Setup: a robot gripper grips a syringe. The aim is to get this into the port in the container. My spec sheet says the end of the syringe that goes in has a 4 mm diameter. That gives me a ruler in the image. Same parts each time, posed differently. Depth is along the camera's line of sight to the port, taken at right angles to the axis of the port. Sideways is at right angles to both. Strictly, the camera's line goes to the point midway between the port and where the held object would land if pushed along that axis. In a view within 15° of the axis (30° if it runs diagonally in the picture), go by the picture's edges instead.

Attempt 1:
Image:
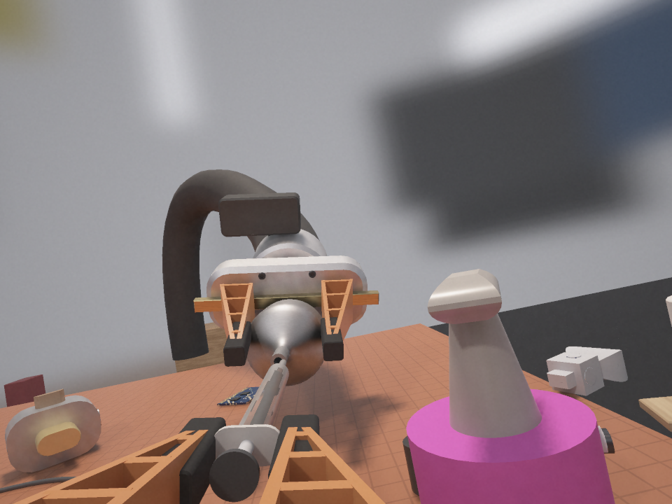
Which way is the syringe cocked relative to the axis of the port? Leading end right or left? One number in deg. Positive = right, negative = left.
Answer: 0

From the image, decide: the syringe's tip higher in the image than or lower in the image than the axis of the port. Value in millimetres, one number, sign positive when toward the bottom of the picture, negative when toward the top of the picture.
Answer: -0.2

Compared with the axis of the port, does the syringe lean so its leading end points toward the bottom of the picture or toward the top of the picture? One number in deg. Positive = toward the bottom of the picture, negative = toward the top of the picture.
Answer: 1

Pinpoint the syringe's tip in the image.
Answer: (283, 362)

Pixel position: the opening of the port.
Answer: (278, 361)

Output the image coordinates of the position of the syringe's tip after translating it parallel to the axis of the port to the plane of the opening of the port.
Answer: (283, 361)

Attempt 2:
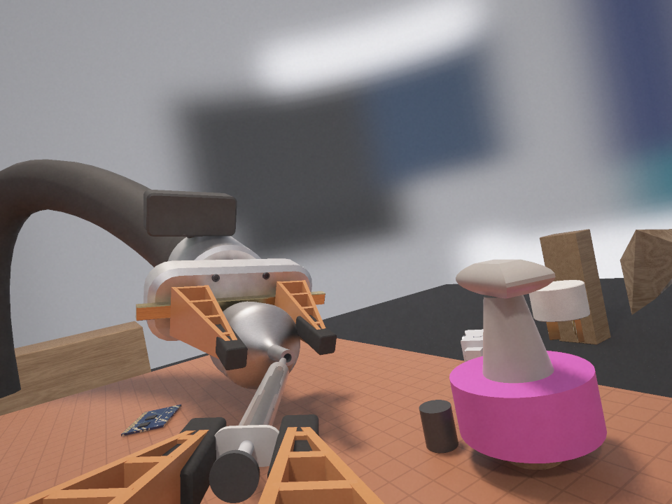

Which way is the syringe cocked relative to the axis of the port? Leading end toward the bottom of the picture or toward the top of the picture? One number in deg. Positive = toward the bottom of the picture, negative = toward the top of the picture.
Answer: -14

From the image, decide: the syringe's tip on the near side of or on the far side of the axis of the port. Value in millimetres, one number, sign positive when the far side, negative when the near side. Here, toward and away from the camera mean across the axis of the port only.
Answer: -1.9

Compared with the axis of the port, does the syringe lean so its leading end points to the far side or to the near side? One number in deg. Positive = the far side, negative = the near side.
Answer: 23

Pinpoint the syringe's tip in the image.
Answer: (283, 360)

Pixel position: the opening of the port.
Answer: (287, 357)

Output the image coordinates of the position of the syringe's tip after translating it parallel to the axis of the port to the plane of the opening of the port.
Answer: (282, 360)

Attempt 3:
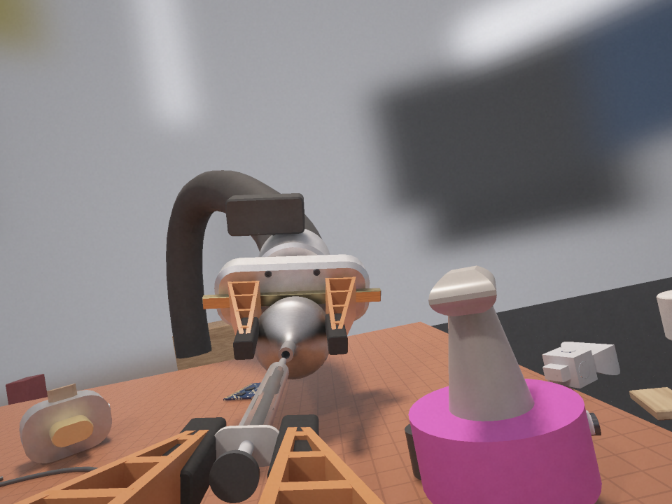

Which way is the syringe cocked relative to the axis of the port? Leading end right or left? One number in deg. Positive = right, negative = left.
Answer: 0

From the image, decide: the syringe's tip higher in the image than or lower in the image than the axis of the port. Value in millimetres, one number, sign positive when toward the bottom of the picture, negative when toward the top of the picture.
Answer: 0.0

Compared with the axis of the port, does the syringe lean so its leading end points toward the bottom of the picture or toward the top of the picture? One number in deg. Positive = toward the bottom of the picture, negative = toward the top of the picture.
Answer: 0

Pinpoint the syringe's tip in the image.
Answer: (283, 360)

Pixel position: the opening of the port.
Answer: (285, 354)

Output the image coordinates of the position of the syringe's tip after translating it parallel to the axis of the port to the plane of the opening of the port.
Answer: (285, 354)

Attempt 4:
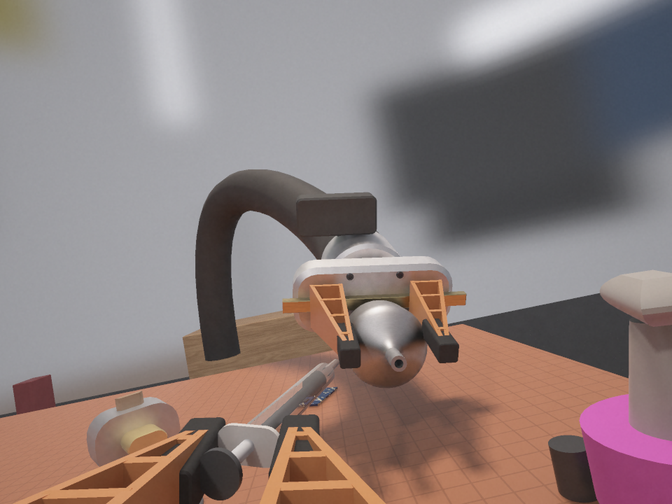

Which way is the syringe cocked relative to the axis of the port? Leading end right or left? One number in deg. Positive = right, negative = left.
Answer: 16

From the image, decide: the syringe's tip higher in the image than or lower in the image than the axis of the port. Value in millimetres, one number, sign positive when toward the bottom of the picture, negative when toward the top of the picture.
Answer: -1.4

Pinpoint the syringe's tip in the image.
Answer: (336, 362)

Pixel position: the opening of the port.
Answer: (398, 363)

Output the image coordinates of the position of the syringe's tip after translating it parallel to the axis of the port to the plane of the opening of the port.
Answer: (336, 361)

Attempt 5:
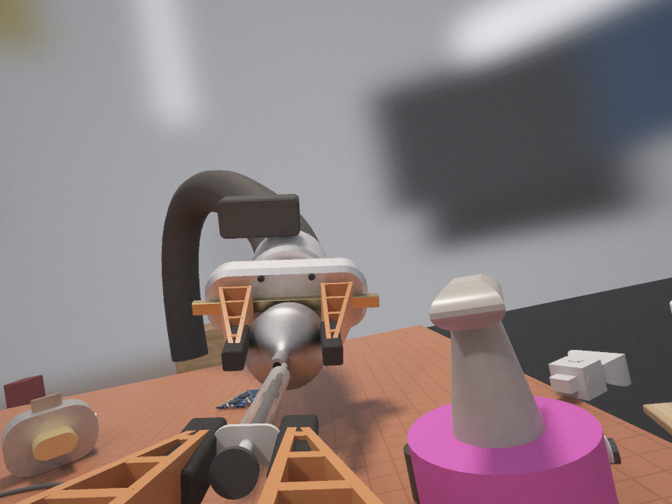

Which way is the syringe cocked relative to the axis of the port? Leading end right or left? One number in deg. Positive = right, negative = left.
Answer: 1

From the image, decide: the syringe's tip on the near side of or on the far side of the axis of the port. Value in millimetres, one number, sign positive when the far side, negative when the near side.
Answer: -1.6

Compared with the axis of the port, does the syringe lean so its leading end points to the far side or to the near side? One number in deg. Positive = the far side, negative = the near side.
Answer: 2

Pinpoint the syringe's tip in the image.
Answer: (284, 366)

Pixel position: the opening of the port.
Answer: (277, 366)

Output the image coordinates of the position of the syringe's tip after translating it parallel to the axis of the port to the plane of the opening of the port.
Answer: (284, 366)

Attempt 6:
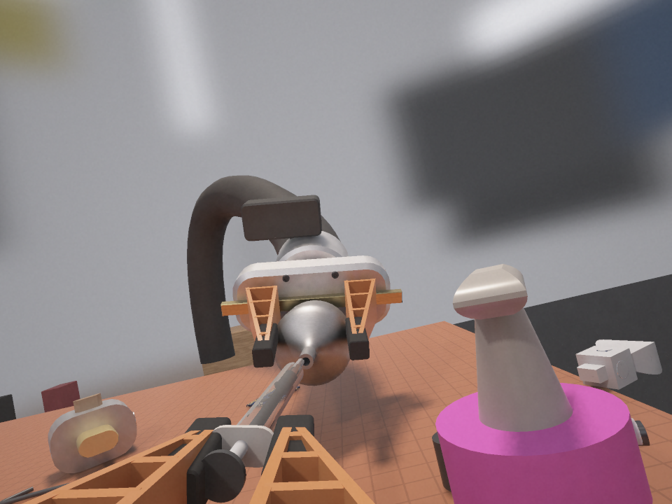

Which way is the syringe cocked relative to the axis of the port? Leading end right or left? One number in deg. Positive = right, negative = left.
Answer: 3

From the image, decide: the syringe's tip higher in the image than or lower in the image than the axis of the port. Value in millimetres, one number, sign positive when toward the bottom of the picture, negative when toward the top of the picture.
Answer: -1.8

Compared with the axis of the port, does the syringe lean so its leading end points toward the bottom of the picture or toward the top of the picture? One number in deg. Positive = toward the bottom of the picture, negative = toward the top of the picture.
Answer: 0

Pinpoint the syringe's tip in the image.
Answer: (301, 361)

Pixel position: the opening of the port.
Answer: (305, 361)

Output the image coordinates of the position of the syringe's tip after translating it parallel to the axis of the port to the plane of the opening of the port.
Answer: (302, 358)

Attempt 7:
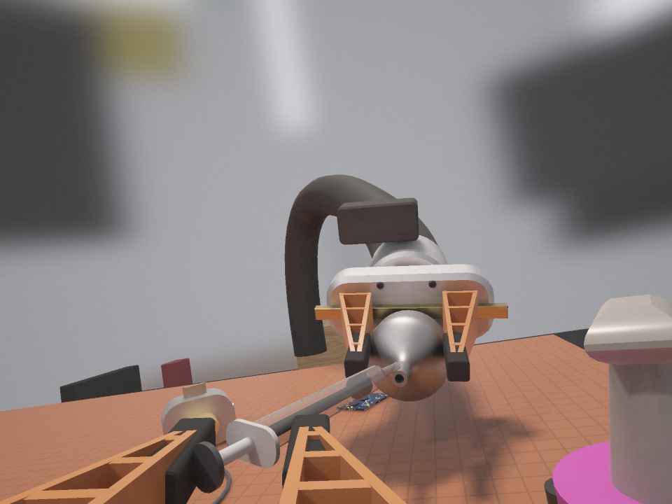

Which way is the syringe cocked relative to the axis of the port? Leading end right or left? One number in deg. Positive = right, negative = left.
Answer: 18

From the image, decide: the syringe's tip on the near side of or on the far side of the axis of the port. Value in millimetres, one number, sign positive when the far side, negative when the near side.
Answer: -8.3

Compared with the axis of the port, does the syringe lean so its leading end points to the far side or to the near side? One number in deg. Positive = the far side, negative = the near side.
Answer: -7

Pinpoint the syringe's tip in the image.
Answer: (397, 365)

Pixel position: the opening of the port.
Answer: (399, 378)

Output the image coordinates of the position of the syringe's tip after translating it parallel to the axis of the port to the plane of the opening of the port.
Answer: (399, 360)

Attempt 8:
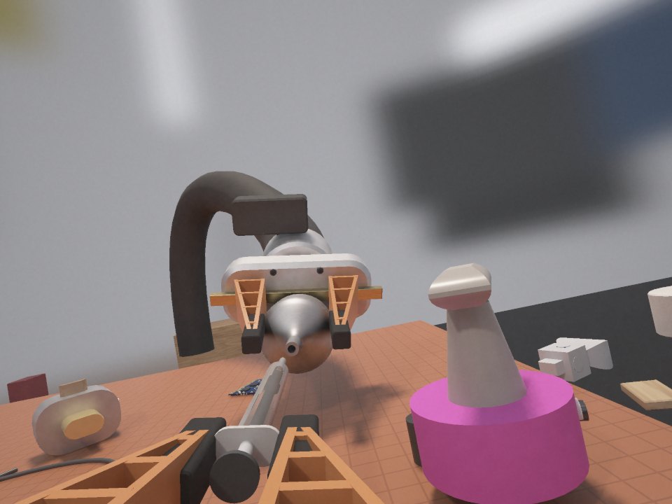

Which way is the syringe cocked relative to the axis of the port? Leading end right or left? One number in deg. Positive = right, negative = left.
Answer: 0

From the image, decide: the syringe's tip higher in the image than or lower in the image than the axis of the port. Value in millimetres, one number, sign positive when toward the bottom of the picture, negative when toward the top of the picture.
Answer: 0.9

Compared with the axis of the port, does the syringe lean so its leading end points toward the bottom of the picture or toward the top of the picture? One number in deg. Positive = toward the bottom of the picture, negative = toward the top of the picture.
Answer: 0

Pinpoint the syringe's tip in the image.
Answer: (282, 360)

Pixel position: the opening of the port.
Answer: (291, 349)

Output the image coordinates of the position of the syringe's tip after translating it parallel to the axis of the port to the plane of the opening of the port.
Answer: (287, 350)
